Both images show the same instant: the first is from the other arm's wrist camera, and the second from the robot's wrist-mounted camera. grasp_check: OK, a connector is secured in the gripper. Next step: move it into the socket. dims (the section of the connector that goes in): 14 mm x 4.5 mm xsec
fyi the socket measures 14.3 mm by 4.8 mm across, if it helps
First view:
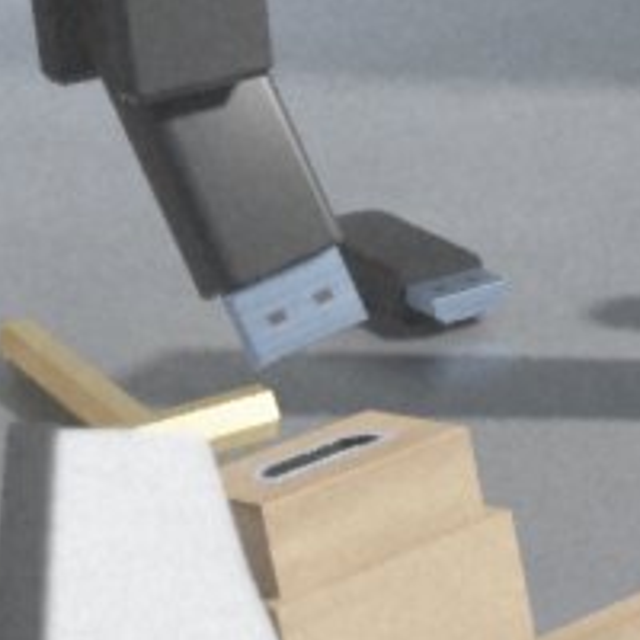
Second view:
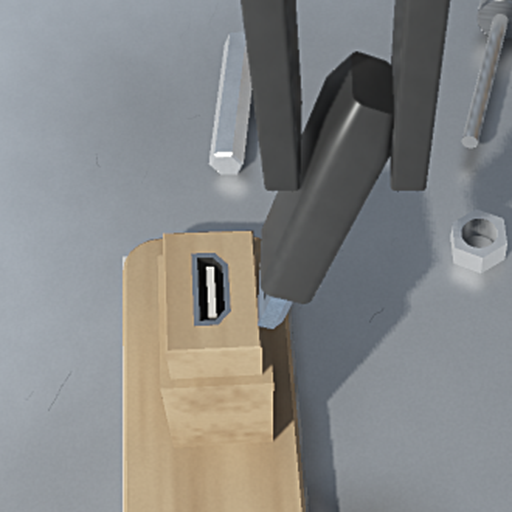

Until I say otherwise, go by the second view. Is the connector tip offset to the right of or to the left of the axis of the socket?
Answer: right

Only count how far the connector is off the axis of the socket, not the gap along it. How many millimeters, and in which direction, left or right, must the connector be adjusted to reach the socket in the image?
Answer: 10.8 mm, left

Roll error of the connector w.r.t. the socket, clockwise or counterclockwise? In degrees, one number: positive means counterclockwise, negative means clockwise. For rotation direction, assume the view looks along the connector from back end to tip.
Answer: -6

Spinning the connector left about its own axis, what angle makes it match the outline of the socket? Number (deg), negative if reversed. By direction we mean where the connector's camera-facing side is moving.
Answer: -6

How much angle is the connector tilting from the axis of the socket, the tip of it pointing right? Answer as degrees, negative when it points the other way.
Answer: -17

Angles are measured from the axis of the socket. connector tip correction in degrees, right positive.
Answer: 17

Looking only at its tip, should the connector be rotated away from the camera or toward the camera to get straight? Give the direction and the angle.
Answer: Away from the camera, 5°

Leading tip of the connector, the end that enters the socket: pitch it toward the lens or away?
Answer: Away

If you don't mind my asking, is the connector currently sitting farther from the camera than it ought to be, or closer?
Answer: closer
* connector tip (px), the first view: [308, 345]
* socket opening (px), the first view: [317, 455]
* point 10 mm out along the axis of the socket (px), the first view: [298, 366]
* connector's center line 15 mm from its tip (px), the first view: [251, 221]
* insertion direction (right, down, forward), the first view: [0.21, 0.95, 0.23]
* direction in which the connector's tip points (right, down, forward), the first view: [0.41, 0.91, 0.00]
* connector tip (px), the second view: [270, 298]
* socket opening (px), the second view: [211, 288]
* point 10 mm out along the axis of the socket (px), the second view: [207, 256]
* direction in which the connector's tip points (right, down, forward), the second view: [-0.36, 0.48, 0.80]
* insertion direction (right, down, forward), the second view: [-0.08, 0.41, 0.91]
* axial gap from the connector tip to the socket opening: 0.87 cm
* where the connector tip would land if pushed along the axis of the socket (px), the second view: [270, 324]
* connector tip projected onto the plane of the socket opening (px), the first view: [323, 420]

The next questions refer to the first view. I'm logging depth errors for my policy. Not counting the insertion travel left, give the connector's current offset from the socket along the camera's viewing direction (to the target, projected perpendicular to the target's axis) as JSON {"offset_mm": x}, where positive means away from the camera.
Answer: {"offset_mm": 13.6}

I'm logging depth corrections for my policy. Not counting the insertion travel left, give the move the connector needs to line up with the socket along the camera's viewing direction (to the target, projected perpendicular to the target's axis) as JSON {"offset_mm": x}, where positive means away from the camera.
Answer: {"offset_mm": -13.6}
